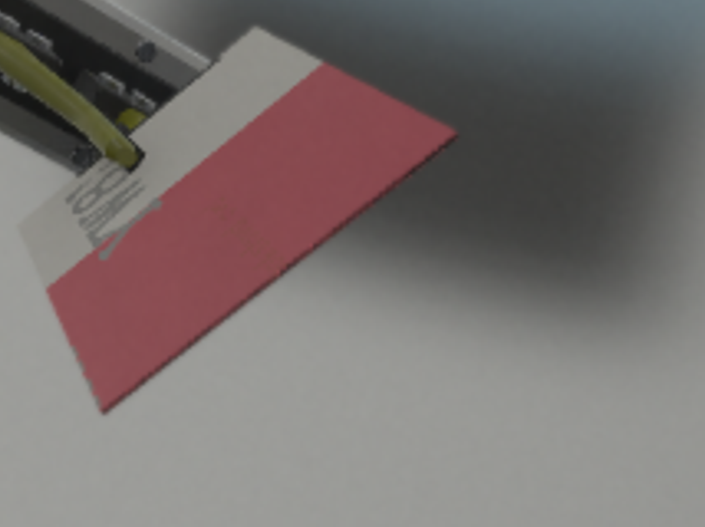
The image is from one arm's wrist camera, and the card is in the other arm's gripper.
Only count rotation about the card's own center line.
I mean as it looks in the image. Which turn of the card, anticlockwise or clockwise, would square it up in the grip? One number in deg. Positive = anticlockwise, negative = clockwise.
20
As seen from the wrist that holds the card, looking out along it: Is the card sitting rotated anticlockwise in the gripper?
yes
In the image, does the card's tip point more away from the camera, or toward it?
toward
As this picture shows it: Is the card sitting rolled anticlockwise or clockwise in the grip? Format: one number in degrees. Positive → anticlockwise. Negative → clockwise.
-20
